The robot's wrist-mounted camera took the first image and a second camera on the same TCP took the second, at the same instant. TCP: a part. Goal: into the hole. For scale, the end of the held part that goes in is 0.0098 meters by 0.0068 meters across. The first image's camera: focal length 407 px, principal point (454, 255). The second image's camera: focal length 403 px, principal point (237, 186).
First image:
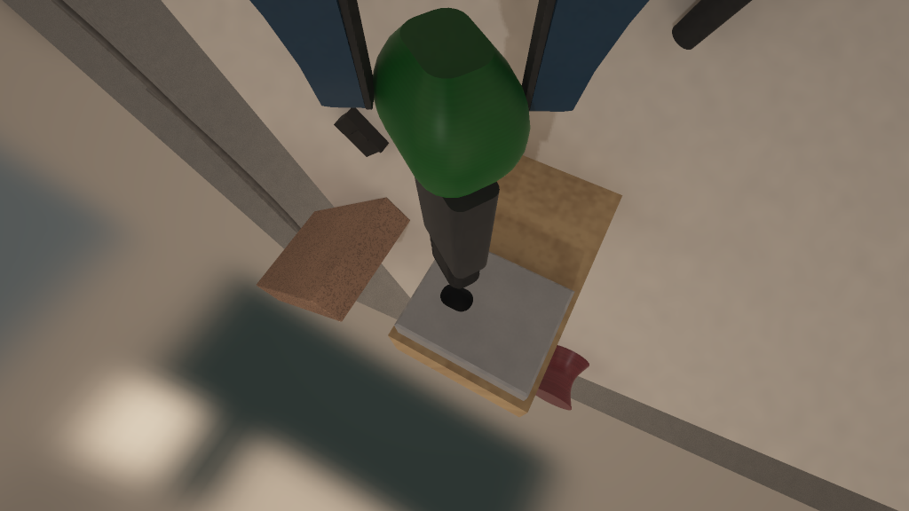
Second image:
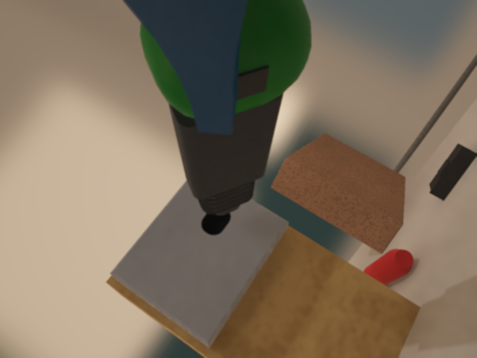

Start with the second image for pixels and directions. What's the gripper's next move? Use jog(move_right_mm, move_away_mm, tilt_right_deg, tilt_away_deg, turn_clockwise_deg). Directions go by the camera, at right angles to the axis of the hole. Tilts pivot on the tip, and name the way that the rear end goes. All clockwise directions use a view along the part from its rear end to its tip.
jog(-3.1, 0.4, 0, 0, -33)
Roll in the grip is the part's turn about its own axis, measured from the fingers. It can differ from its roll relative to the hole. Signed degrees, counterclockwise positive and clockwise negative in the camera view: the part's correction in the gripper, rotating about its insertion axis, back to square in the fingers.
-29.1°
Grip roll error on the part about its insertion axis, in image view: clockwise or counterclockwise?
counterclockwise
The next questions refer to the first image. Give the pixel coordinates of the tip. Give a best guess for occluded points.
(456, 272)
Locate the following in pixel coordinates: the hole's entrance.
(456, 297)
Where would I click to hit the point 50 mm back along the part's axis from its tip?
(451, 172)
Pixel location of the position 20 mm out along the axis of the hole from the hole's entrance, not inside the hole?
(455, 274)
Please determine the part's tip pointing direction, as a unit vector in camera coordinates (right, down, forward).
[0.02, 0.43, 0.90]
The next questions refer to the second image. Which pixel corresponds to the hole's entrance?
(216, 220)
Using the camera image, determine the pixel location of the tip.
(225, 204)
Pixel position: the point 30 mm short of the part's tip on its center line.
(225, 154)
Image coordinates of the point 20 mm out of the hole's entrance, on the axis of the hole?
(214, 195)
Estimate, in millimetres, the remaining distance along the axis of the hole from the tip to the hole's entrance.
14.0 mm
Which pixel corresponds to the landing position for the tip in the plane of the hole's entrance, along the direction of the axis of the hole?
(225, 221)
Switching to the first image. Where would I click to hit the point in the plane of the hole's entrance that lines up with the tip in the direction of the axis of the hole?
(456, 288)
